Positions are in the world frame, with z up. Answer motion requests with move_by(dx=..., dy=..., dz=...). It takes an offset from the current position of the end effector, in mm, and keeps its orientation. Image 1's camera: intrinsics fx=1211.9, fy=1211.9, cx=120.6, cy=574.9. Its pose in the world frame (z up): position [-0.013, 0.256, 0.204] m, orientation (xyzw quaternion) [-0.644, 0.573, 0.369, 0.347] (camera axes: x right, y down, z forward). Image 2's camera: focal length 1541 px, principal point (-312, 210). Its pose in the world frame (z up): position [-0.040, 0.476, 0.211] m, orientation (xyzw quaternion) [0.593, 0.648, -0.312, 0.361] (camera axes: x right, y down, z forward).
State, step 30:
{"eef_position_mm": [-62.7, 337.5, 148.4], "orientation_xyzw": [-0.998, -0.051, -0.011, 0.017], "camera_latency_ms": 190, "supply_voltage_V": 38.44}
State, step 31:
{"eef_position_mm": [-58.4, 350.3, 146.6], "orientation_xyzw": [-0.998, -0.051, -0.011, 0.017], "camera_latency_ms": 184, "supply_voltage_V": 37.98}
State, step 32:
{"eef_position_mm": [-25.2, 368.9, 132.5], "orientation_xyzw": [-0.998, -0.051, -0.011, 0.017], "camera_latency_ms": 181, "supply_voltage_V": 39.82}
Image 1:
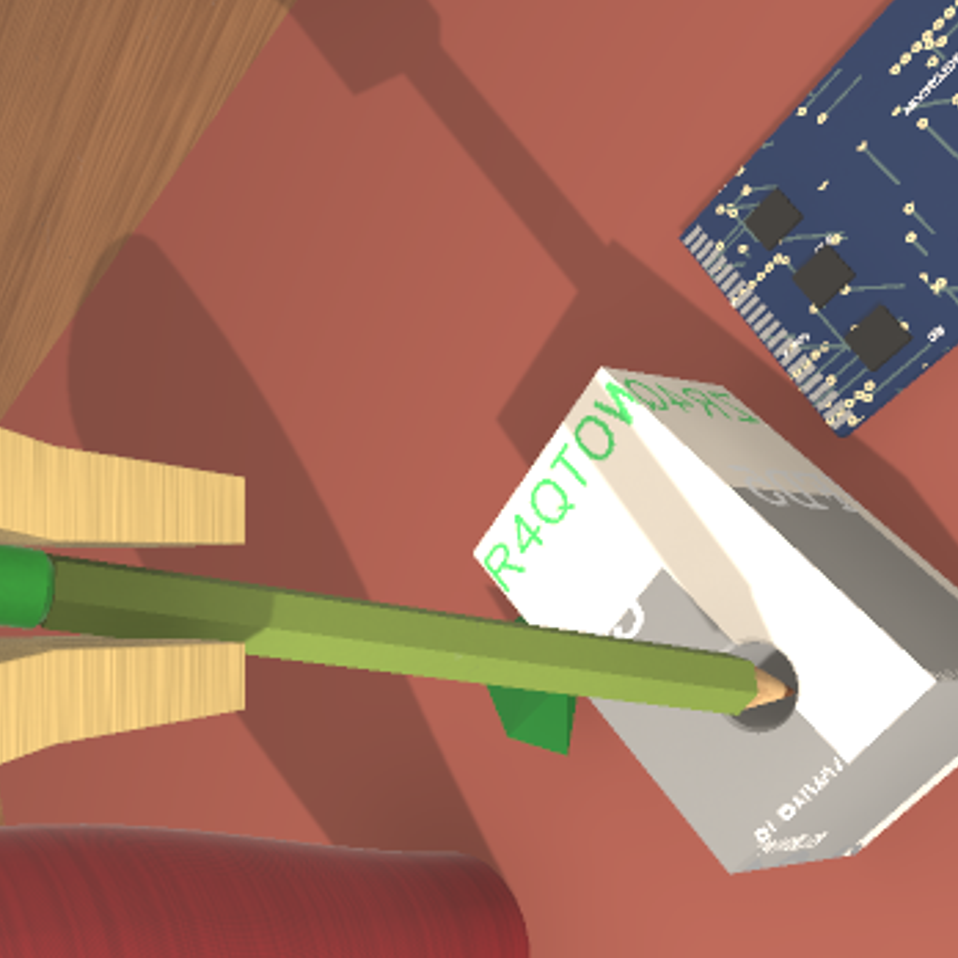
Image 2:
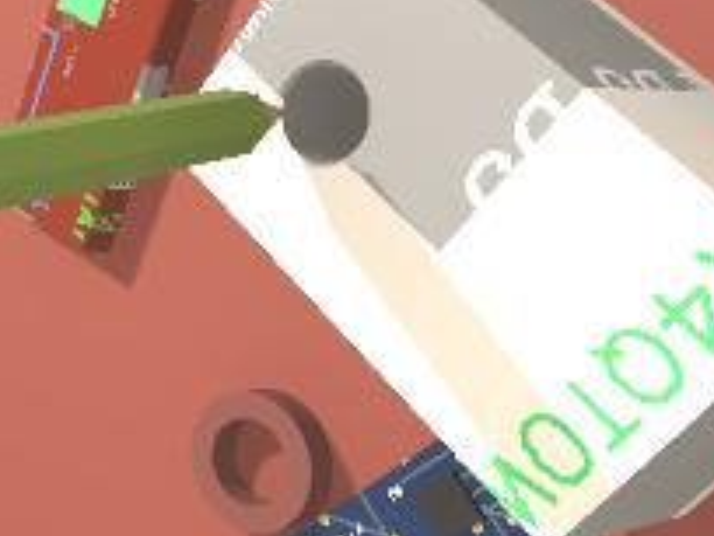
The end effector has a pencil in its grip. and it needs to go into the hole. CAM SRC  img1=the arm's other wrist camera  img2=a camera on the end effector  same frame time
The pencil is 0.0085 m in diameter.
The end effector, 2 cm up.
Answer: move_by(dx=0.0, dy=0.0, dz=20.0)

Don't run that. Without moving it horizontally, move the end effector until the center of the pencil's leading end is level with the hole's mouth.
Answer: move_by(dx=0.0, dy=0.0, dz=-0.2)

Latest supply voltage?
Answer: 39.82 V

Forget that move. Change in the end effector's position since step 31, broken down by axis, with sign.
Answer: [33.2, 18.6, -14.1]
